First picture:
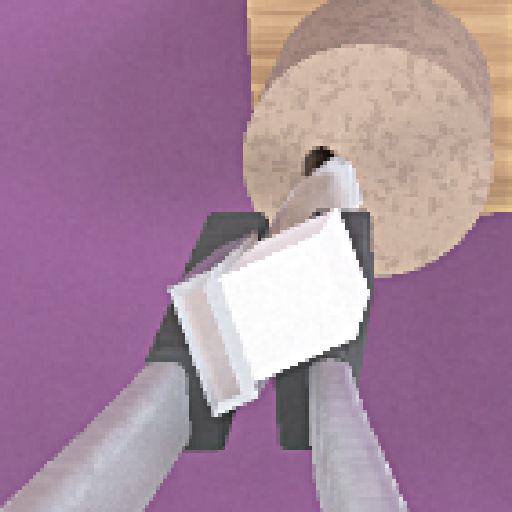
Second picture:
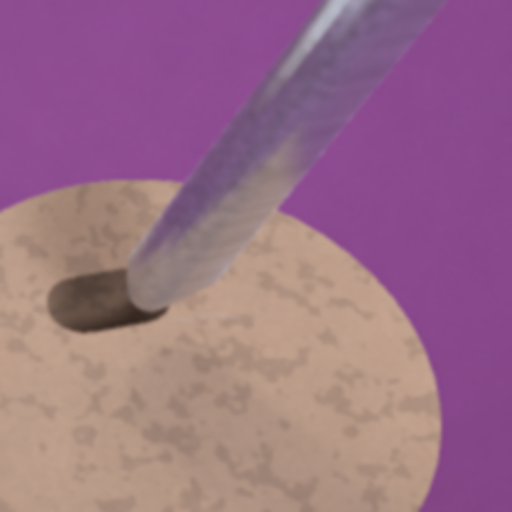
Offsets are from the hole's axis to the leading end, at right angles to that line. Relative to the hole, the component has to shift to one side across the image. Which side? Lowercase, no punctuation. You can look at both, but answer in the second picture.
left
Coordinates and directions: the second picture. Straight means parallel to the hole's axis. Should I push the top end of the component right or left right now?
Left
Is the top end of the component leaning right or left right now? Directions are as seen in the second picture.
Right
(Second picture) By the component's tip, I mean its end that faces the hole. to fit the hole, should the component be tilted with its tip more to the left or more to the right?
right
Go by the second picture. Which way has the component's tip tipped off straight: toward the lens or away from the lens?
Toward the lens, by 8°.
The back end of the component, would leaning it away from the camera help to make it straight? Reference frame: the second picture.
No
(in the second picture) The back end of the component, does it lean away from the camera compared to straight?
Yes
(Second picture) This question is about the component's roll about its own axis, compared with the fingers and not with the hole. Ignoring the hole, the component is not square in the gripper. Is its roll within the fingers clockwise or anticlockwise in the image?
Anticlockwise
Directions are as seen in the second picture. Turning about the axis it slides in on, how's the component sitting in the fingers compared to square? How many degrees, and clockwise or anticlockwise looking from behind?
22 degrees anticlockwise
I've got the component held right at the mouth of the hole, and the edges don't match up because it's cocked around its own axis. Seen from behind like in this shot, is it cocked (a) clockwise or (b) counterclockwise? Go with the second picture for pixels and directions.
b
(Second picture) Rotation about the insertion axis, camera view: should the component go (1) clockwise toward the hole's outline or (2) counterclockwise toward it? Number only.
1
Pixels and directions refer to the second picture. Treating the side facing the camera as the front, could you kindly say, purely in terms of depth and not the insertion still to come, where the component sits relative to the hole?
In front of it
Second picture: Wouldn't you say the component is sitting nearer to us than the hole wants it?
Yes
